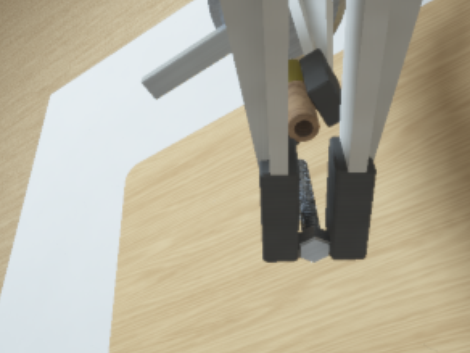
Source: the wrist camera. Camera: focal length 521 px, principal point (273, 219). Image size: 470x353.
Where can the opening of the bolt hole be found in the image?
(303, 128)
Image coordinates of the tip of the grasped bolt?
(299, 165)
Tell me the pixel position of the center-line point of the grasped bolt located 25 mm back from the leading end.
(312, 237)
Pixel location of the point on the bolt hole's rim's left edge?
(294, 130)
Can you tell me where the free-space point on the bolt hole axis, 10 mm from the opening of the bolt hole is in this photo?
(308, 150)
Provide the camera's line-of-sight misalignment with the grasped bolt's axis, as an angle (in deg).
36°
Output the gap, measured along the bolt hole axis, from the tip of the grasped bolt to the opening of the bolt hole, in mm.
16 mm
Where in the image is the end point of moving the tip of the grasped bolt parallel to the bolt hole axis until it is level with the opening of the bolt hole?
(293, 130)
